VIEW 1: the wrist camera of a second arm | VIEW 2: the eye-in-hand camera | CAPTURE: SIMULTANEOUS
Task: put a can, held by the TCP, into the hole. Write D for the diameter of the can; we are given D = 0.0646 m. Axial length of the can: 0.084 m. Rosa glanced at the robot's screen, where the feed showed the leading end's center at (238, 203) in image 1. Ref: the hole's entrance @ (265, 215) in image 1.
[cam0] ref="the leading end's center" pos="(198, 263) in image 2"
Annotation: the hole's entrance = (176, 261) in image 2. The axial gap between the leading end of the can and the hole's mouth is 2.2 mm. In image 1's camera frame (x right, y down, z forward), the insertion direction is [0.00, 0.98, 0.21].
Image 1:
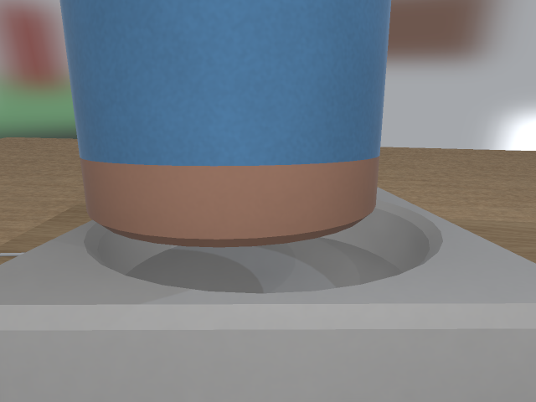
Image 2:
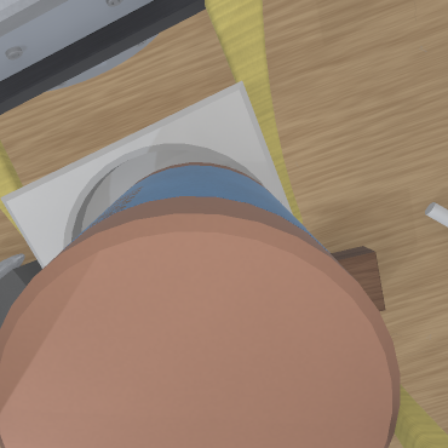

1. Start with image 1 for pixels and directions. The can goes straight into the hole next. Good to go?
No. Shift the can 6.5 mm to the right and 3.2 mm toward the viewer. Then guide it straight in.
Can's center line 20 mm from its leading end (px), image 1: (236, 120)
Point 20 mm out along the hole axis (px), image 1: (264, 130)
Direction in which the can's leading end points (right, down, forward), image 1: [0.00, 0.98, 0.21]
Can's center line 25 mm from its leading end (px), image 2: (197, 289)
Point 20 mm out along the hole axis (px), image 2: (172, 281)
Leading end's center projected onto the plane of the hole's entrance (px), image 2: (198, 261)
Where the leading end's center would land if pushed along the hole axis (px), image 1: (238, 212)
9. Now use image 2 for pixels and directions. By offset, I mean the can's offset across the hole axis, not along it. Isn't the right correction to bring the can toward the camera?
No
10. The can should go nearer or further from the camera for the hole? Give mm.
Further, 0.9 mm.
